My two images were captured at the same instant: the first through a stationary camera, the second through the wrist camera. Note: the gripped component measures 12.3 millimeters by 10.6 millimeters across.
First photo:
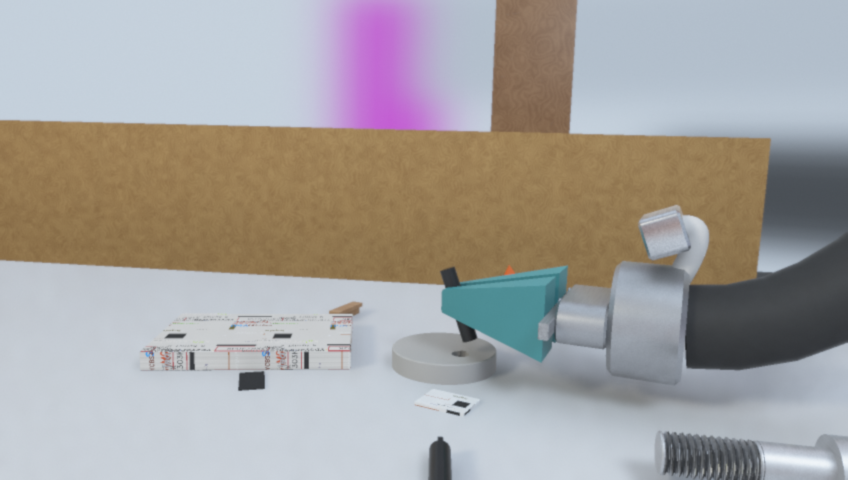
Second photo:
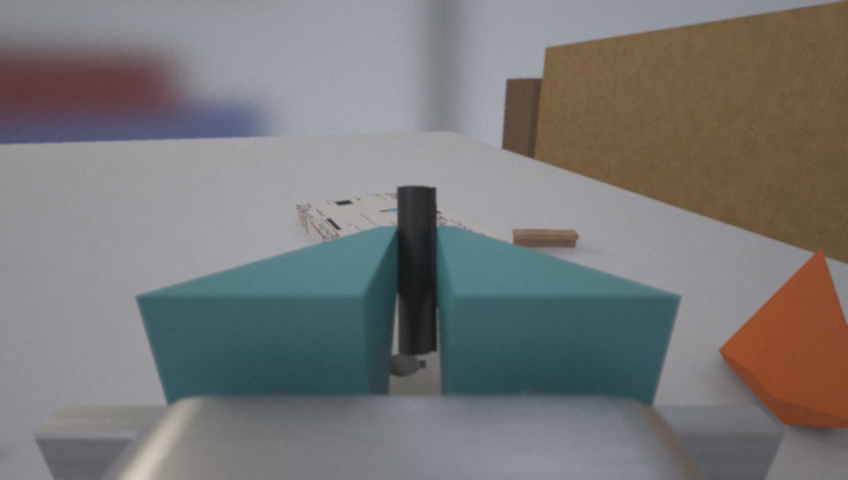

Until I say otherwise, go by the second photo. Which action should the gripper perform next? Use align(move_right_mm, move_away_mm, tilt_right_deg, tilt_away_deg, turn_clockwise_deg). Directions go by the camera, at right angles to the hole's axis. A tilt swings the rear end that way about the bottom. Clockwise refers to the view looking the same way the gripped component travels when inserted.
align(-4.1, 5.4, -1, -21, -2)
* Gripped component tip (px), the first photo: x=470, y=339
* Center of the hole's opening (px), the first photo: x=460, y=354
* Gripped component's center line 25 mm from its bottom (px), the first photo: x=458, y=304
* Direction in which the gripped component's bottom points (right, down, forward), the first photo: [0.31, 0.95, 0.00]
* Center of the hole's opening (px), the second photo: x=402, y=364
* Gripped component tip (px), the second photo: x=415, y=350
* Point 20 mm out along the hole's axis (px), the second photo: x=401, y=312
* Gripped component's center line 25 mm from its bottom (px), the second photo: x=414, y=270
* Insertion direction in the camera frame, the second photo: [0.00, 0.93, 0.36]
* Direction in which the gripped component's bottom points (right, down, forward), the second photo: [0.01, 1.00, 0.00]
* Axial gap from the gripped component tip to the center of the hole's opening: 0.009 m
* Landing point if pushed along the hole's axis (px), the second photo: x=415, y=375
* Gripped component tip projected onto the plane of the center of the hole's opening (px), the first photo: x=469, y=353

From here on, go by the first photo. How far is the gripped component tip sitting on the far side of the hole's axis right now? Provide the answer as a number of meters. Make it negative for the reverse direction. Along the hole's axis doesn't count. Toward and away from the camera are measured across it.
0.002

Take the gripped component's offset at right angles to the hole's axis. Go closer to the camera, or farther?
Closer.

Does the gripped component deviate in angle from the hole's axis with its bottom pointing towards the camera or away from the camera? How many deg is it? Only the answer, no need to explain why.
6 deg towards
